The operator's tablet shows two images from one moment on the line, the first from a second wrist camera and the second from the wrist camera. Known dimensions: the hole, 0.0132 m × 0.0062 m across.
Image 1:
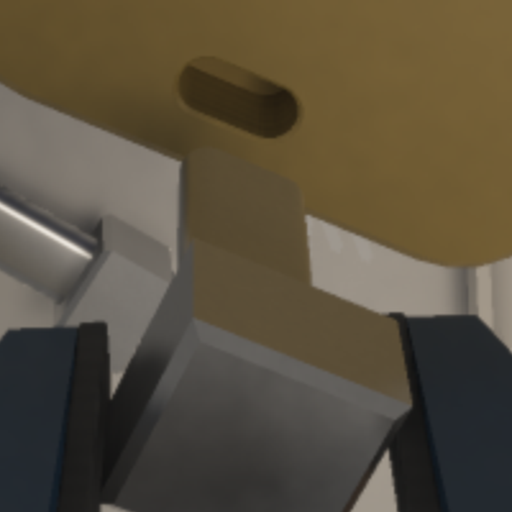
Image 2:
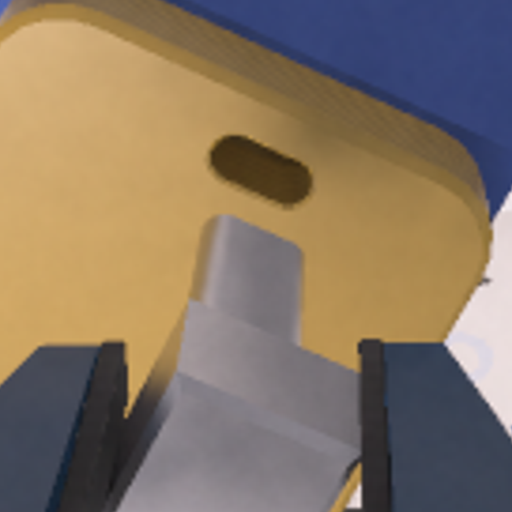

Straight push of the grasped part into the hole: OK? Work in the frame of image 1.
Yes. It's lined up and straight, so slide it straight in.
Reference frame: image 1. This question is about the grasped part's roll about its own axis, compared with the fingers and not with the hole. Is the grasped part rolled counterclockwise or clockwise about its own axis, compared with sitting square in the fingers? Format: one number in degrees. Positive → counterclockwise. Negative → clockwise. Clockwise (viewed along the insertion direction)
-27
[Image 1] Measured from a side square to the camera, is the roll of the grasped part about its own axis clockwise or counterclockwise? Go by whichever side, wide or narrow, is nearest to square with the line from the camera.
Clockwise
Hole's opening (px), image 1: (238, 100)
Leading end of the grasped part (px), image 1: (241, 187)
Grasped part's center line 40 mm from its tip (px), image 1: (251, 439)
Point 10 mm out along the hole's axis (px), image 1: (239, 143)
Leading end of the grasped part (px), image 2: (253, 249)
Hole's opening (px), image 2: (261, 172)
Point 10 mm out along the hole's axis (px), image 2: (257, 210)
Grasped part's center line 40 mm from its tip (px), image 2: (228, 476)
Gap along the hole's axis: 19 mm
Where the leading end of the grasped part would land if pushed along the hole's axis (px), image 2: (261, 172)
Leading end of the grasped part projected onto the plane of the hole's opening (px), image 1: (238, 100)
